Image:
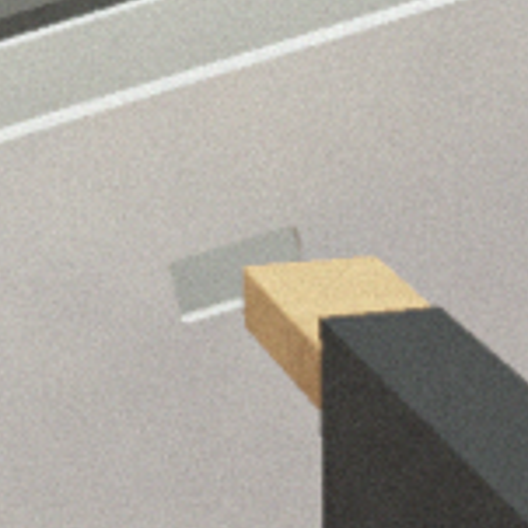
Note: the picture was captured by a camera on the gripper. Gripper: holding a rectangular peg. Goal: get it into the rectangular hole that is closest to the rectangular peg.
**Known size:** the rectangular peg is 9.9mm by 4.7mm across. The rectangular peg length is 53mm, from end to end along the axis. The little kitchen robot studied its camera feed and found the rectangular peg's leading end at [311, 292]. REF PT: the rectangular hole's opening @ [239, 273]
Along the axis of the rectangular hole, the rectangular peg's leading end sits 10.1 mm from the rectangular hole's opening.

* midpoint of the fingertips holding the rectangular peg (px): [525, 487]
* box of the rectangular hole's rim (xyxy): [167, 223, 311, 323]
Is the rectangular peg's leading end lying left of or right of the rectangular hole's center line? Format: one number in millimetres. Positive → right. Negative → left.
2.1
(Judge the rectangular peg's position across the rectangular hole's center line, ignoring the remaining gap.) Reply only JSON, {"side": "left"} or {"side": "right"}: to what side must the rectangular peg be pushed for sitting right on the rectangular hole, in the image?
{"side": "left"}
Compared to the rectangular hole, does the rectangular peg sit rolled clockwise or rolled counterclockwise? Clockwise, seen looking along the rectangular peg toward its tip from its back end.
clockwise
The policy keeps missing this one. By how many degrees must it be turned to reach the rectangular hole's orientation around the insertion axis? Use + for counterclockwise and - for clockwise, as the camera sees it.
13°
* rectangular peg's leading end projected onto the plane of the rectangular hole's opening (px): [267, 250]
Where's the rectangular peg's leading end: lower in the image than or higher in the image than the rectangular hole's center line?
higher
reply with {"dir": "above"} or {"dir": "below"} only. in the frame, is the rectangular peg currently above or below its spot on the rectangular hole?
{"dir": "above"}
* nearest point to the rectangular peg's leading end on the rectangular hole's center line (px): [282, 317]
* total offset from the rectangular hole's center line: 2.8 mm
